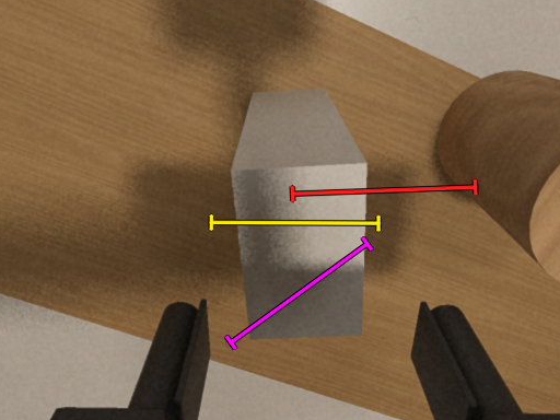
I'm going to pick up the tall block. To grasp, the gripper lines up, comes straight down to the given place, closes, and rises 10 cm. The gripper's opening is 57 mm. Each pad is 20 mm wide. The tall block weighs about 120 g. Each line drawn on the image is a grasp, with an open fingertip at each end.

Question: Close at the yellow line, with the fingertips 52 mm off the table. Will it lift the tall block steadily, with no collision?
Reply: Yes
